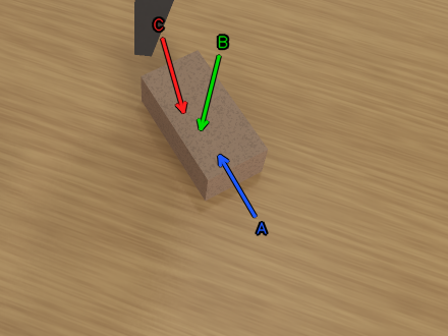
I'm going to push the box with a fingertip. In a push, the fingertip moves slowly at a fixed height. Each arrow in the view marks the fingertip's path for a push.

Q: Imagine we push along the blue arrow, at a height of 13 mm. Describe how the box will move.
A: It slides along with almost no turn.
